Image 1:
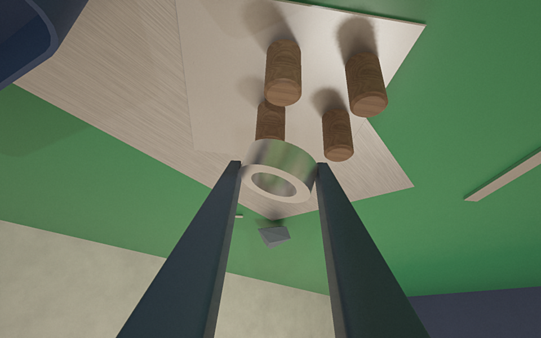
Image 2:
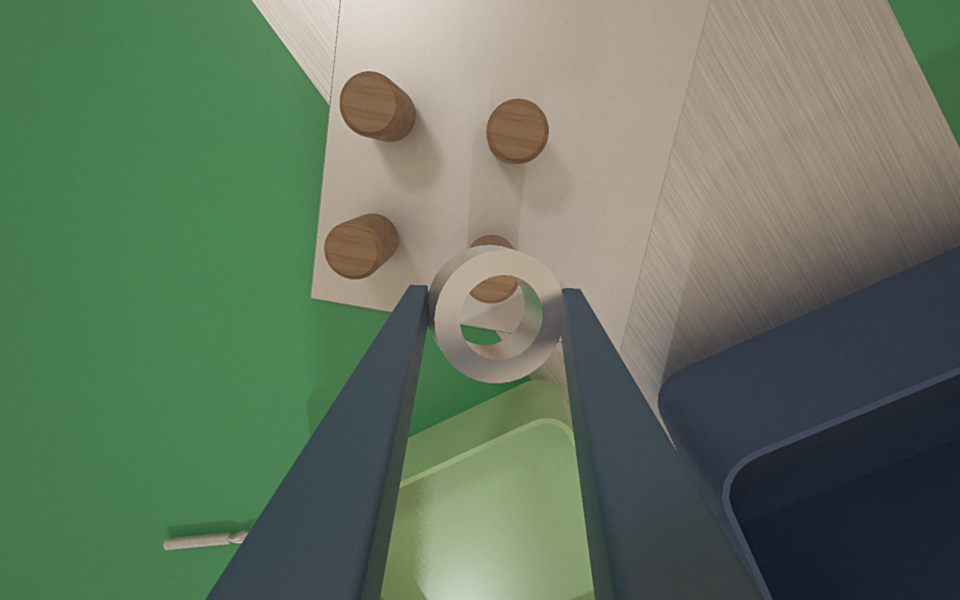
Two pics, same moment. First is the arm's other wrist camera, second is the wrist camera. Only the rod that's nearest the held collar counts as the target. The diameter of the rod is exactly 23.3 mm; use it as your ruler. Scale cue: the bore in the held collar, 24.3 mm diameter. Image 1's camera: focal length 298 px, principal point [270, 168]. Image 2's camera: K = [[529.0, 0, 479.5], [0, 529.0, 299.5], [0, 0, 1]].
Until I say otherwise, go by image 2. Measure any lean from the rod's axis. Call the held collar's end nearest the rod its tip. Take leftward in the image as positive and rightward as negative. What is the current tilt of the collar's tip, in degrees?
16°
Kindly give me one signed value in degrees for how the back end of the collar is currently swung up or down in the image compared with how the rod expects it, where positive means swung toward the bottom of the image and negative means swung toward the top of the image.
-3°
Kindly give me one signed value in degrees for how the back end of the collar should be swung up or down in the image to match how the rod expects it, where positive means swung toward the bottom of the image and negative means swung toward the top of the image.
+3°
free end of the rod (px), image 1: [282, 95]
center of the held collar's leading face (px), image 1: [282, 160]
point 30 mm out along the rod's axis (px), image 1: [281, 134]
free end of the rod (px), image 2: [490, 276]
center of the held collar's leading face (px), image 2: [487, 307]
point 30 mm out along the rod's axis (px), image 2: [490, 294]
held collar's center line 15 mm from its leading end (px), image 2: [501, 317]
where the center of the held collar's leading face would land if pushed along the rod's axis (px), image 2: [488, 276]
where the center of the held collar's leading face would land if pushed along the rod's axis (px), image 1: [284, 95]
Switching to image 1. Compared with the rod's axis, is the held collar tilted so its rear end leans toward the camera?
no
